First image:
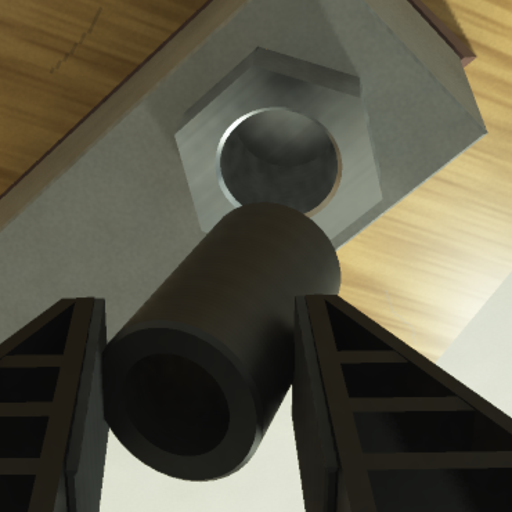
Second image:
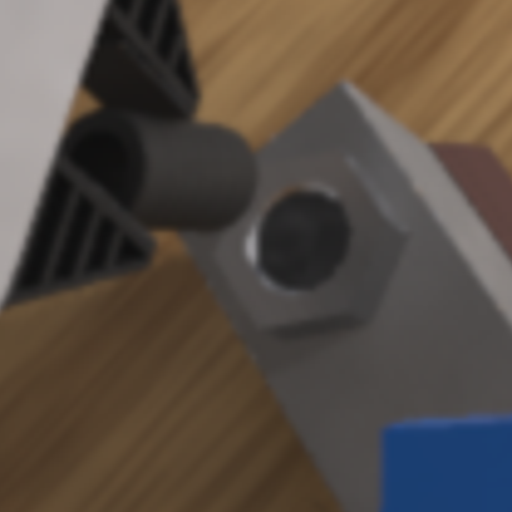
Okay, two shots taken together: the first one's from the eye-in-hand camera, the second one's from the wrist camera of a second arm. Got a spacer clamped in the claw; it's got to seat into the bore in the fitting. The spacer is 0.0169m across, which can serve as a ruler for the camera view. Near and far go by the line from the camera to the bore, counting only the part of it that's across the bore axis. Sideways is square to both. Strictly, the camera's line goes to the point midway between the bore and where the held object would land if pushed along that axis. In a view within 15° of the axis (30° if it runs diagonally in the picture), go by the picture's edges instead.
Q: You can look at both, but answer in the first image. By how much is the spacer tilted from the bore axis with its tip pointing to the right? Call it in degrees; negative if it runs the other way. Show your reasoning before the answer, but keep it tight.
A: Tip at [271, 268]
30 mm back along its center line: [175, 404]
If it were straight, that would be at [249, 426]
The difference has a component of 76.1 px to the left
At about 10.88 px/mm, that's 76.1 / 10.88 = 7.0 mm
Its rear end leans asin(7.0 / 30) = 13° that way, so its tip points to the right
So: 13
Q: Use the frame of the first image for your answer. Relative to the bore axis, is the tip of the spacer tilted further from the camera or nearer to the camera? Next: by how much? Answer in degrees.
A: Further, 1°
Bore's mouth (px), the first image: [278, 166]
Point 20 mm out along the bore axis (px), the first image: [268, 226]
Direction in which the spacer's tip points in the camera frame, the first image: [0.35, -0.28, 0.89]
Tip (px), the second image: [211, 178]
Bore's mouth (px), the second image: [299, 238]
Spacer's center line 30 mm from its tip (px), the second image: [98, 167]
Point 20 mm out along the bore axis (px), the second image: [246, 206]
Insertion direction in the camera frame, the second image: [0.34, 0.43, 0.84]
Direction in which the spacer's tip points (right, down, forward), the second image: [0.40, 0.21, 0.89]
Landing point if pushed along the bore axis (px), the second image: [298, 230]
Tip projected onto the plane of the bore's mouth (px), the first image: [286, 164]
